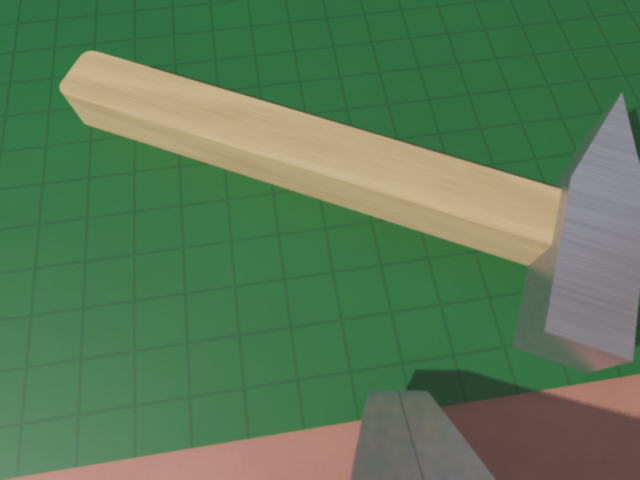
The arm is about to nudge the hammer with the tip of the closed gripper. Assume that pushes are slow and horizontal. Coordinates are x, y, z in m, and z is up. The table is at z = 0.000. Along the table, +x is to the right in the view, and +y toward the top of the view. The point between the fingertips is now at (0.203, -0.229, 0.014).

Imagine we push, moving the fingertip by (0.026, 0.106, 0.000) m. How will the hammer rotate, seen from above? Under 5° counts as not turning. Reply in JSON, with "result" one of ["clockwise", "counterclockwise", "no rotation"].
{"result": "clockwise"}

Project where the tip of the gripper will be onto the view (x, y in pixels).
(450, 81)

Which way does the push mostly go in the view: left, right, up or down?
up

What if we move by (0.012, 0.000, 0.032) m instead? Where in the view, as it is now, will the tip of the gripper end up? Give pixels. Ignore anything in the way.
(482, 388)
